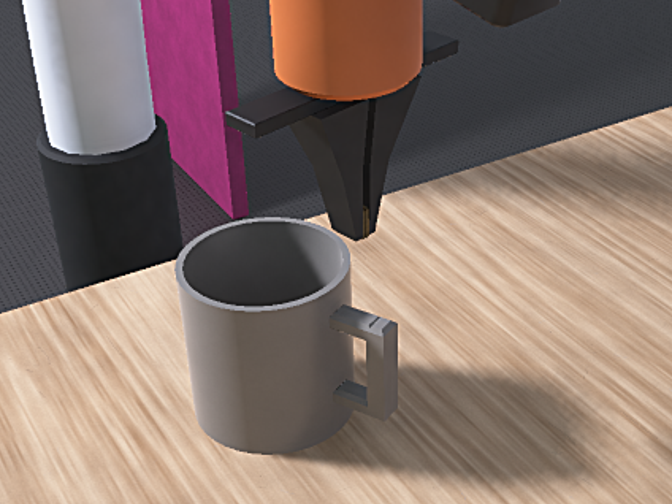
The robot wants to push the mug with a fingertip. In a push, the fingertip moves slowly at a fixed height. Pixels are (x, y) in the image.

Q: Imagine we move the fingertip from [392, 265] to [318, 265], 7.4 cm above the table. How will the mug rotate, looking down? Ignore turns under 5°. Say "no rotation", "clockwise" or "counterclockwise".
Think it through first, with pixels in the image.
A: In the image, it goes mostly left.
The center of mass is at [280, 348]. Projected to the push's height, it's at [274, 279].
The push's line passes above the center of mass.
Pushing left, above the center of mass, turns it counterclockwise.
Answer: counterclockwise
